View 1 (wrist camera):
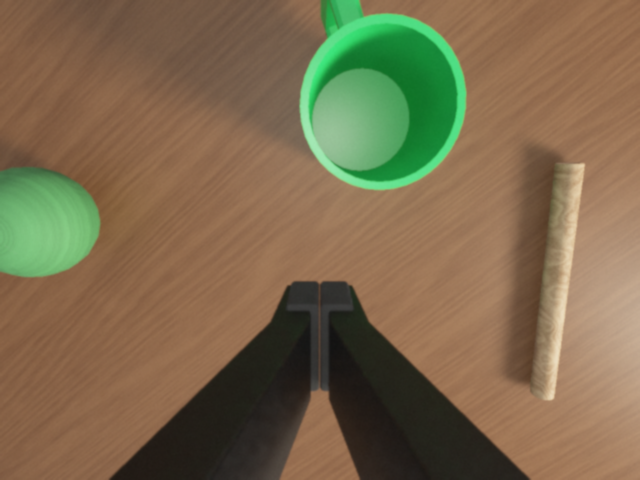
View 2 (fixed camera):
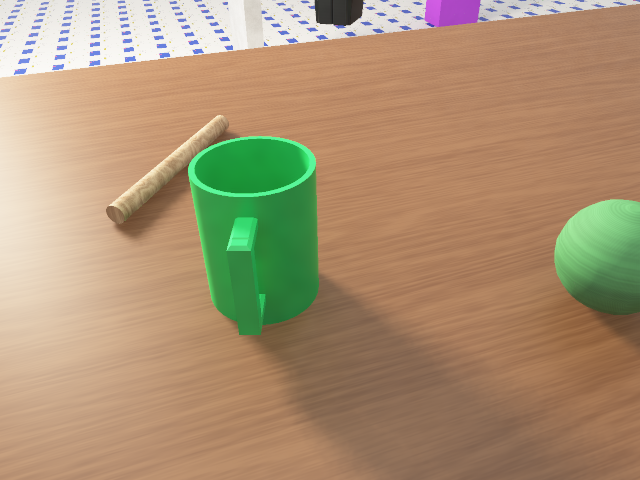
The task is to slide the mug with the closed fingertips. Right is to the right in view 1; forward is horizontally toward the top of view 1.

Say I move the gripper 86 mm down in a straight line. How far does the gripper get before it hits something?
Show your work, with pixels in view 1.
Path of the gripper's tip: (319, 319) to (319, 246)
Height above the table: 157 mm to 71 mm
Nothing is in the way.
Answer: All the way
